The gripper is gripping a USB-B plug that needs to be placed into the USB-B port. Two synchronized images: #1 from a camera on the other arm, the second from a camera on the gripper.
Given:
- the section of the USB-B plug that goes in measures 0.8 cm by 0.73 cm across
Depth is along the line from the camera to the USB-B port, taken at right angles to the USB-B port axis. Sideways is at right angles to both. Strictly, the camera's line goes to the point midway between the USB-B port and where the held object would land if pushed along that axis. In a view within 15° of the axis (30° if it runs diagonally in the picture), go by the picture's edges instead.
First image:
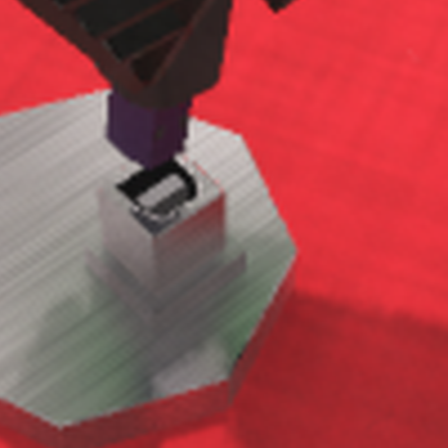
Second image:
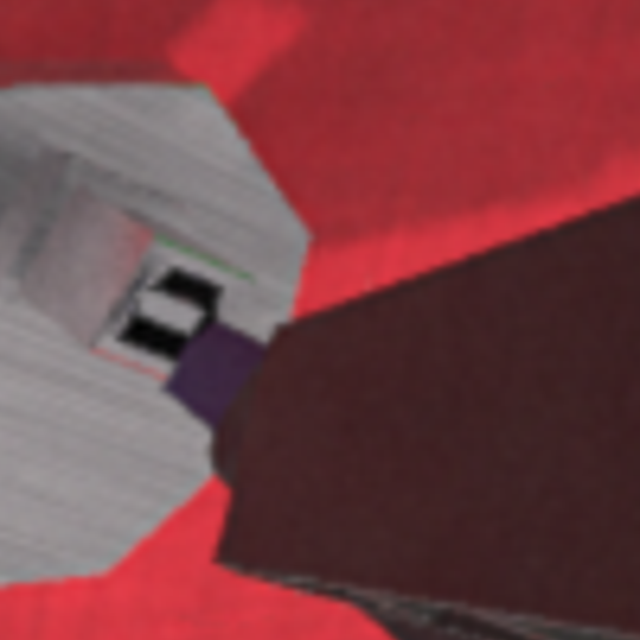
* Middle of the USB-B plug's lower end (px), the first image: [148, 144]
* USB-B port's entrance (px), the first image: [160, 187]
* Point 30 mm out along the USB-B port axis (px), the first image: [152, 14]
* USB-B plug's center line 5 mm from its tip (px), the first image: [152, 114]
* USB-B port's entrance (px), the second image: [174, 315]
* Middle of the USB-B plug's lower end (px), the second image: [220, 368]
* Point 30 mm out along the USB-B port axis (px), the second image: [419, 486]
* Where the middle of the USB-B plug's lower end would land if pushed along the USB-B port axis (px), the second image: [169, 331]
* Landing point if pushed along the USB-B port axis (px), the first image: [151, 181]

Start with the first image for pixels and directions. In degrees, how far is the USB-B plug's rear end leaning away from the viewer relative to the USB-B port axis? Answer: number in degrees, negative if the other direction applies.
5

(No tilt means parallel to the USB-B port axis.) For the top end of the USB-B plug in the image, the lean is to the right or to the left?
right

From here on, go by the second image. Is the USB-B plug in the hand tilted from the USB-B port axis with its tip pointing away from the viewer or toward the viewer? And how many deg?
9 degrees away

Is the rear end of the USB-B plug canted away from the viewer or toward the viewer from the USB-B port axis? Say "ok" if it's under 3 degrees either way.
Toward
